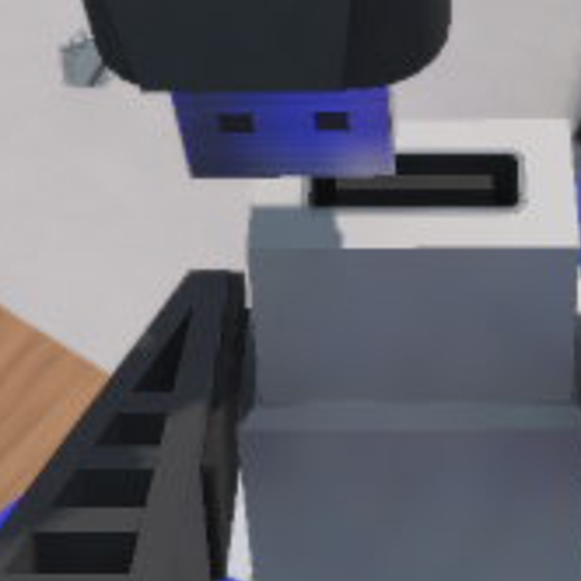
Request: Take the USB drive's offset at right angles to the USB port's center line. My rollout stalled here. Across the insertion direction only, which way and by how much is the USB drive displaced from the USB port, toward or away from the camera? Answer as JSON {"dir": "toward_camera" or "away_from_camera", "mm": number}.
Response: {"dir": "toward_camera", "mm": 1.3}
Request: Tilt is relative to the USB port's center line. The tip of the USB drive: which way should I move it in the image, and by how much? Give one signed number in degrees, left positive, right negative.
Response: 2°
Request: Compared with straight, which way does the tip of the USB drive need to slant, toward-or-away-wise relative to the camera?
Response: Toward the camera
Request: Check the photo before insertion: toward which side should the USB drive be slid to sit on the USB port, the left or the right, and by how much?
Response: The right, 7.1 mm
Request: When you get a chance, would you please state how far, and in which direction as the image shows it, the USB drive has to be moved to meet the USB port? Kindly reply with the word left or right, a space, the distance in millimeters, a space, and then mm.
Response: right 7.1 mm
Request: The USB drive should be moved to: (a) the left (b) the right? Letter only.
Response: b
